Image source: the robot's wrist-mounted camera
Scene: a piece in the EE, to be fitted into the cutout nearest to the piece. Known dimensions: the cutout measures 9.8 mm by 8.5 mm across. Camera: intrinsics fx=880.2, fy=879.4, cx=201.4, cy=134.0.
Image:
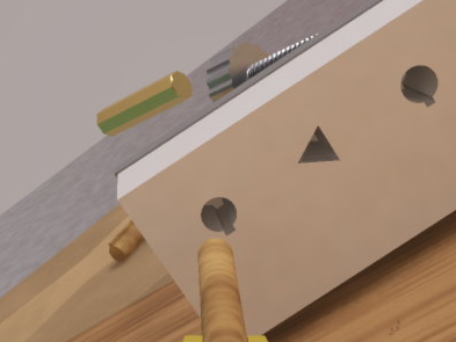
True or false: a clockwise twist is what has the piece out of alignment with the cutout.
True
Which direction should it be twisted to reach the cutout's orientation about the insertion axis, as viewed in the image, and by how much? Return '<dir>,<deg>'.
counterclockwise,33
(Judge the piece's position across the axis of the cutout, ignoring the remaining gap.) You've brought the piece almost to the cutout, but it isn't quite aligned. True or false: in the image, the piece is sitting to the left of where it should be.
True
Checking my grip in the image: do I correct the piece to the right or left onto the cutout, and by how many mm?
Right, 4 mm
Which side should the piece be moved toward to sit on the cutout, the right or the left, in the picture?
right
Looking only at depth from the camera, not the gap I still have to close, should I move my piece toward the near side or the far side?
Toward the near side.
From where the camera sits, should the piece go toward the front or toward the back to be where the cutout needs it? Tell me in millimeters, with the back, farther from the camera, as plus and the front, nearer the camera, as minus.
-5 mm
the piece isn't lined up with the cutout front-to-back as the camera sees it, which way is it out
back, away from the camera
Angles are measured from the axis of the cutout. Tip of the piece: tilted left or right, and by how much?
Right by 4°
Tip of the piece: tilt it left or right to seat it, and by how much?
Left by 4°
